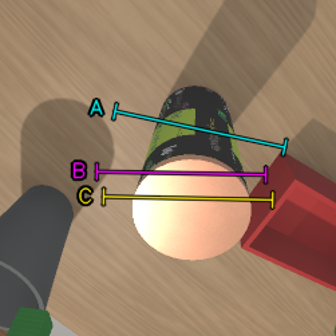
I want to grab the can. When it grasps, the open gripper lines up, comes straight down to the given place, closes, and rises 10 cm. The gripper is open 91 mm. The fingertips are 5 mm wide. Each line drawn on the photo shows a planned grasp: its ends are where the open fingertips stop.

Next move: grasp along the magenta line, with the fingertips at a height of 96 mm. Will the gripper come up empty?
No.
